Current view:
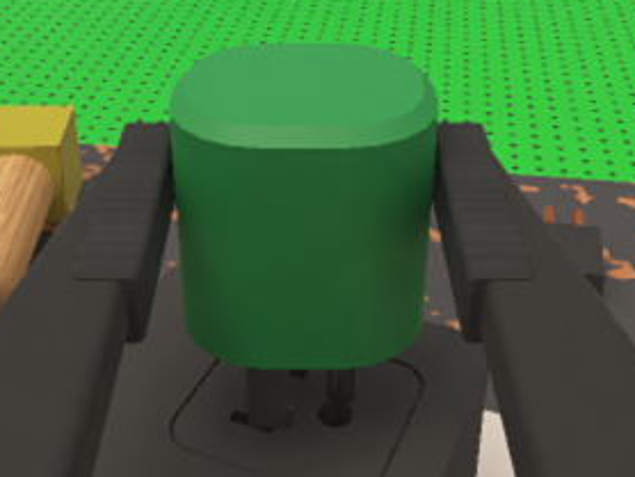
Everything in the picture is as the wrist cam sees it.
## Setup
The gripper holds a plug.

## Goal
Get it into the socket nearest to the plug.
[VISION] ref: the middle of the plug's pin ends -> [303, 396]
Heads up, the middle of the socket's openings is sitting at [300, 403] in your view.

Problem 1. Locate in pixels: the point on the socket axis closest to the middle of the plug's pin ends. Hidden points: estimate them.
[300, 402]
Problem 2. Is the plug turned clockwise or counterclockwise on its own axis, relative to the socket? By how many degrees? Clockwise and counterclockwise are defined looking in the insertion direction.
Counterclockwise, 23°
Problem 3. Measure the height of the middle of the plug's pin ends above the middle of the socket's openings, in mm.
0.2 mm
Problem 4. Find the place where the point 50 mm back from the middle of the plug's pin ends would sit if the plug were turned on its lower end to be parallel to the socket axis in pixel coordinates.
[303, 112]
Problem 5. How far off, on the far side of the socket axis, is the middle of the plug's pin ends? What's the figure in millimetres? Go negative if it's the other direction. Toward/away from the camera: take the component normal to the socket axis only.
1.3
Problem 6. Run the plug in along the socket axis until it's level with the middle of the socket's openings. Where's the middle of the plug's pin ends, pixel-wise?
[303, 397]
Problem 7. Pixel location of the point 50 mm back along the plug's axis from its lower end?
[303, 112]
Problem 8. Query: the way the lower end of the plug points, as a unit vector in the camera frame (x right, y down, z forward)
[0.00, 0.89, 0.46]
